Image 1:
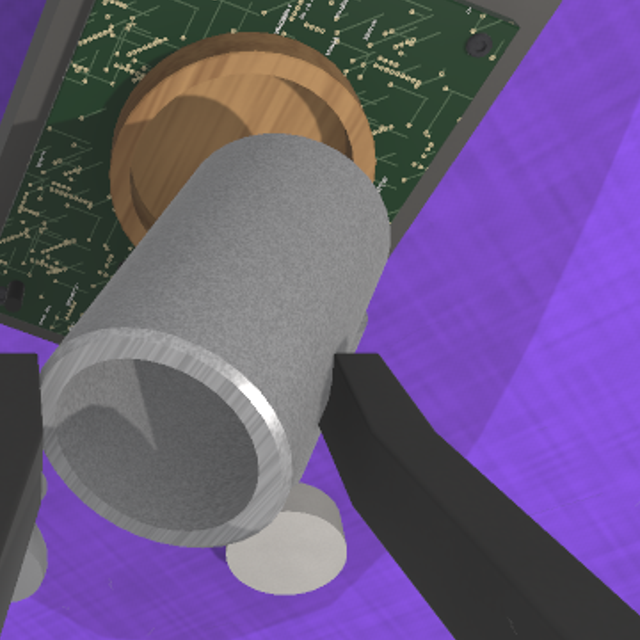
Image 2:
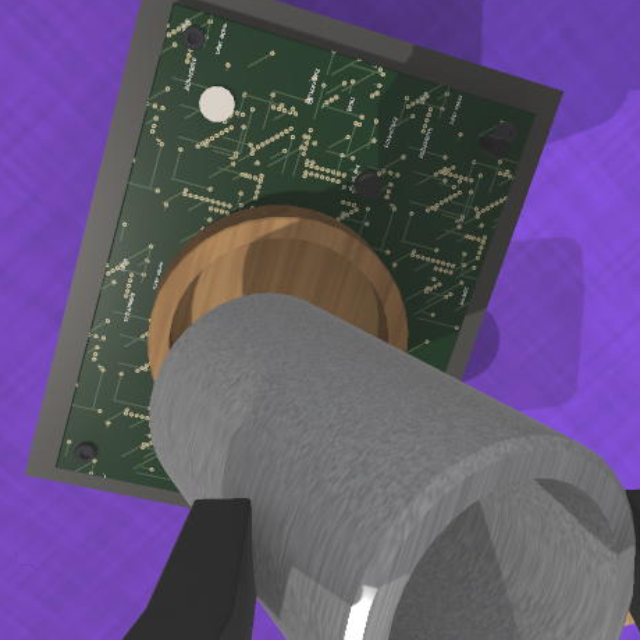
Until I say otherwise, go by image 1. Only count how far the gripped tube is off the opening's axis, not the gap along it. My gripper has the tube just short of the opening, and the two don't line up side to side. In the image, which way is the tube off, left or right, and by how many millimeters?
Right, 6 mm

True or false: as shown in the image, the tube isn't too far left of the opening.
True

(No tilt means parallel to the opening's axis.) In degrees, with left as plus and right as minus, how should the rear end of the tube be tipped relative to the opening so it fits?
-20°
